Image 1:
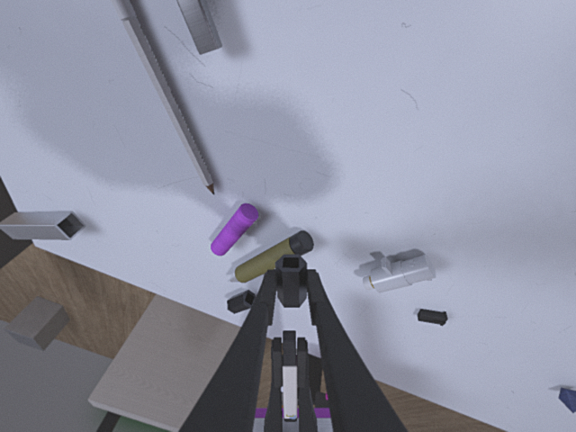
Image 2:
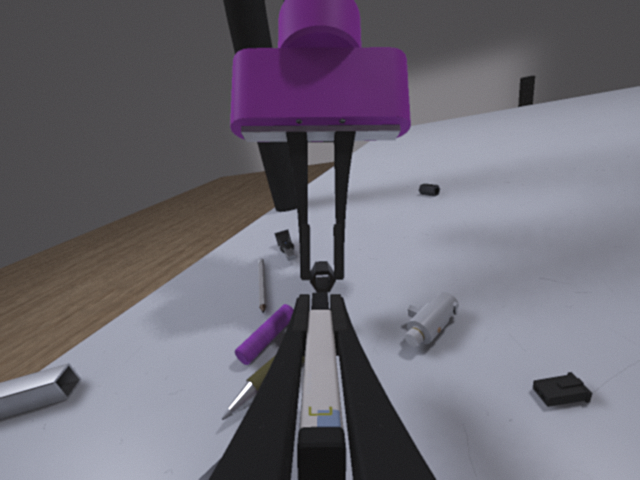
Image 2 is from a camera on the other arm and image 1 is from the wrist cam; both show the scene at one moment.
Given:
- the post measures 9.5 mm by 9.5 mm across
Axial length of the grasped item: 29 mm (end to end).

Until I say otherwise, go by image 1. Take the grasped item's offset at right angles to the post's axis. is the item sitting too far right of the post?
yes
